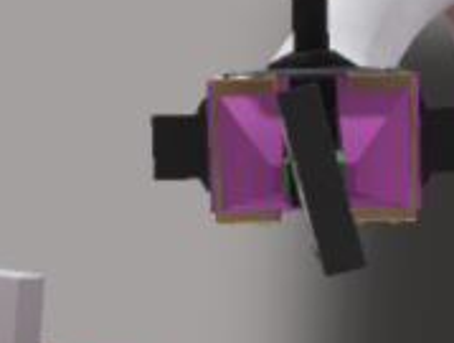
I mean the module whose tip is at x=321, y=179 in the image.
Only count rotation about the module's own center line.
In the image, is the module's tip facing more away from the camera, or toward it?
Toward
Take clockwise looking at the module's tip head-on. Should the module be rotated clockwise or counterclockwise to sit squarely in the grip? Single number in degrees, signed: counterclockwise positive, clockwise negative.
-14
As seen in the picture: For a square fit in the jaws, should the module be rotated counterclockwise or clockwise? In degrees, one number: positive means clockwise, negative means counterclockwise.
14
